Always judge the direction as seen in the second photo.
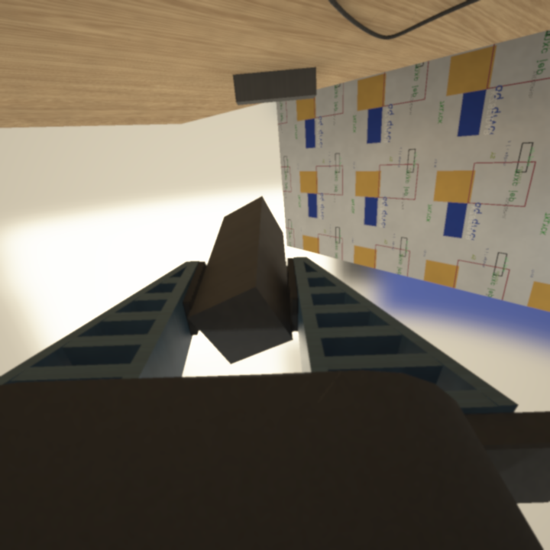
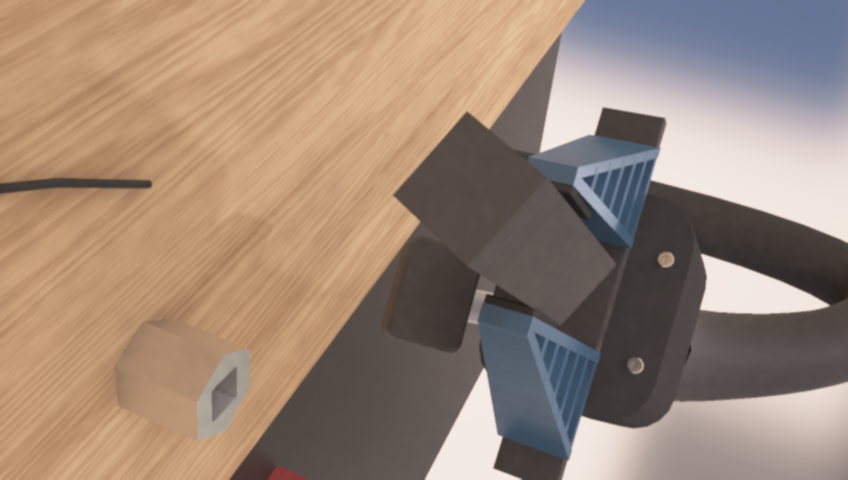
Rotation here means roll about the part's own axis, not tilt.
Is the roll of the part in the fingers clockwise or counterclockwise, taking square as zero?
Clockwise
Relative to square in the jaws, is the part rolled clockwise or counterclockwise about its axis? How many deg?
Clockwise, 26°
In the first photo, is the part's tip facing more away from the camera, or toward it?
Away
